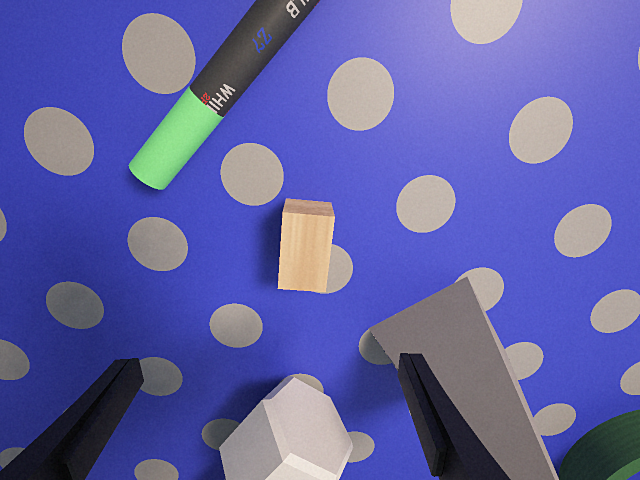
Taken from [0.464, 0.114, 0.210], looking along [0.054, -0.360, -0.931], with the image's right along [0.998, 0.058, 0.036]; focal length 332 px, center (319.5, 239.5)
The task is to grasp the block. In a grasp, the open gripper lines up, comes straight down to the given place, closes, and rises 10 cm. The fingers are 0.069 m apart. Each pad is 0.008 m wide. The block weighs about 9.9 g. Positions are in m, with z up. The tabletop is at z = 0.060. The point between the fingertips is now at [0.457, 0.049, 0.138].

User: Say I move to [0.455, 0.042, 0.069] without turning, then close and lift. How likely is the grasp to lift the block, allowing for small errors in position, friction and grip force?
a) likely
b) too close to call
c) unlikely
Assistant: b
